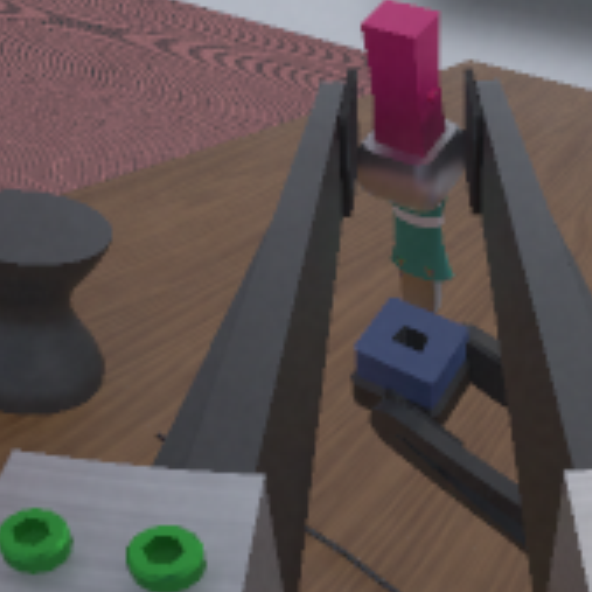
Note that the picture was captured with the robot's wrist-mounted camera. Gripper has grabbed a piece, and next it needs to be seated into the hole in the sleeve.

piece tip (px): [424, 299]
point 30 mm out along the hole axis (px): [410, 252]
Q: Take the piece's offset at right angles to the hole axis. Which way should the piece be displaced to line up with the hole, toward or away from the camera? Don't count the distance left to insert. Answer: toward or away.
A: away
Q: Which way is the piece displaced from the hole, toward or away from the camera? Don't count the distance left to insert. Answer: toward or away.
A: toward
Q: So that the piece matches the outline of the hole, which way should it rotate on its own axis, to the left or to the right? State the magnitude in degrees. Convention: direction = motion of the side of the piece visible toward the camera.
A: Hard to tell from this view: somewhere between 11° left and 20° right. A closer look or another angle would help.
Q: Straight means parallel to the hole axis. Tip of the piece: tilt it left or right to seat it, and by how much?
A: Left by 3°
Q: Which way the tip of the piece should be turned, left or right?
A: It should be turned to the left.
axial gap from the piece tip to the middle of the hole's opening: 24.9 mm
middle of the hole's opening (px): [411, 338]
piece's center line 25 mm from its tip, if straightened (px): [424, 214]
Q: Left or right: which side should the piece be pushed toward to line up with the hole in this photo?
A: left
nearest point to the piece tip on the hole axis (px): [410, 268]
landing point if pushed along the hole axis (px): [424, 367]
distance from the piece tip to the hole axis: 8.5 mm
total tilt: 4°
